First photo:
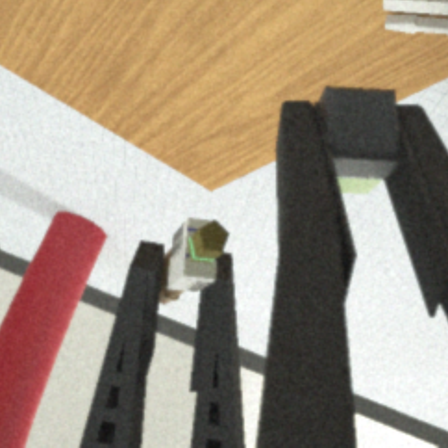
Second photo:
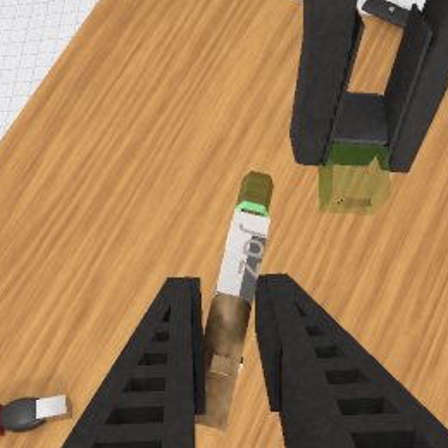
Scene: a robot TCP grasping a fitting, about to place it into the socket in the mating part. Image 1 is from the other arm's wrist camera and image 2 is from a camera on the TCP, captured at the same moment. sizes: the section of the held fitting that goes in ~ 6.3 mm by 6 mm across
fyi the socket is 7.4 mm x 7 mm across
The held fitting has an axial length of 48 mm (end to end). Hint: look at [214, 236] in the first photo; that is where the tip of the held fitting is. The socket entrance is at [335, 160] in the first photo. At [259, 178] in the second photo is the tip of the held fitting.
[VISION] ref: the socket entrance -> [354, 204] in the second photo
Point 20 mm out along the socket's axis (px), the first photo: [317, 185]
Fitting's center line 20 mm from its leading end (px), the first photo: [190, 257]
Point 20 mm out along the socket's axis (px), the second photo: [358, 296]
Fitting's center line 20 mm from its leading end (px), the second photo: [237, 274]
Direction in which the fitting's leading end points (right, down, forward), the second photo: [0.22, -0.90, 0.37]
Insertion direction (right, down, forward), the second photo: [0.01, -0.96, 0.29]
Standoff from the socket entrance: 1.2 mm
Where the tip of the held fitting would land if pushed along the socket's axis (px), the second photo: [259, 172]
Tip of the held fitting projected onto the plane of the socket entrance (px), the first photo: [214, 235]

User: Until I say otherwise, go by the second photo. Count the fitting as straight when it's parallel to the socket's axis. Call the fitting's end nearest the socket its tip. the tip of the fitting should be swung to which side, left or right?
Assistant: left

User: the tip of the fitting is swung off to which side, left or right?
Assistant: right

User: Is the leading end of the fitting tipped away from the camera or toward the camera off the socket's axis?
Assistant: Away

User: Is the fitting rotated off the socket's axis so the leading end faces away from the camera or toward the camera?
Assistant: Away

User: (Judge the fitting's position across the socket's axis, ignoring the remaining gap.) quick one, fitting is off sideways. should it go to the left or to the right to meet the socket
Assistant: to the right

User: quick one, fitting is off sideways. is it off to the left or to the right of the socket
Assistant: to the left

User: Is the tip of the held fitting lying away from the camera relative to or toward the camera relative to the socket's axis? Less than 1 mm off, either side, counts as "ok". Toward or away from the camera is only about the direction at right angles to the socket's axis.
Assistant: Toward

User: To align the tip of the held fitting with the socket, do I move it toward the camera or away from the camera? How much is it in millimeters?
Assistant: Away, 20.0 mm

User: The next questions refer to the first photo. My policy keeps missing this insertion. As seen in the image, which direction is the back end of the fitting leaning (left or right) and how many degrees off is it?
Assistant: Left, 12 degrees

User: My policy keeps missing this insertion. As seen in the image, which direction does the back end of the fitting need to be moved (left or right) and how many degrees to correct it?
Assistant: Right, 12 degrees
